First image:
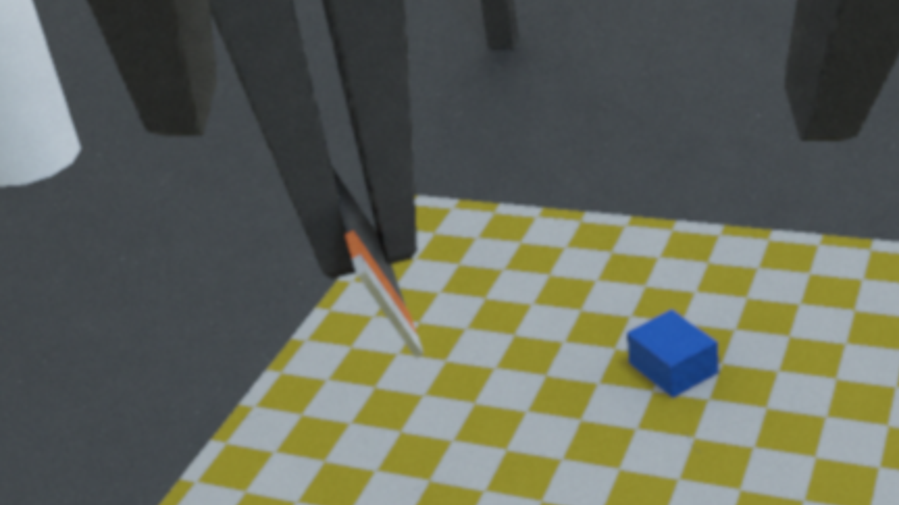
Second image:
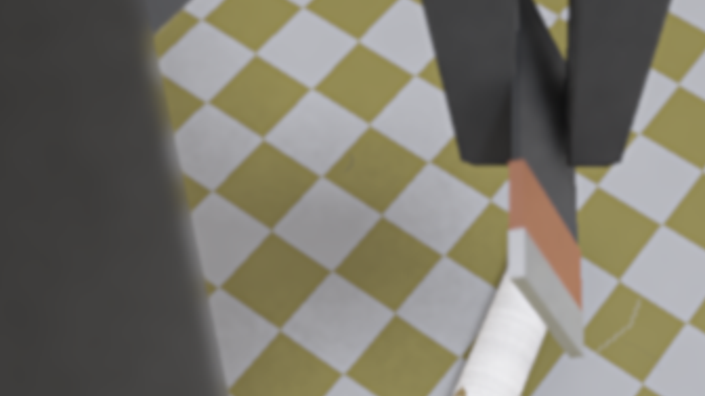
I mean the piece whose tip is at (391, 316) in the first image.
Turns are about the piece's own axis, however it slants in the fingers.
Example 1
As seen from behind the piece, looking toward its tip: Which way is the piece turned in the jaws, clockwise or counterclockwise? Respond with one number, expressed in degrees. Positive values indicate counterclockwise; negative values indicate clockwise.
-18

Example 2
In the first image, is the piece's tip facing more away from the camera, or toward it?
Toward

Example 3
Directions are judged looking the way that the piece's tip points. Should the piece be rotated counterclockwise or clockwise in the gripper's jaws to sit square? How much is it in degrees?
18° counterclockwise
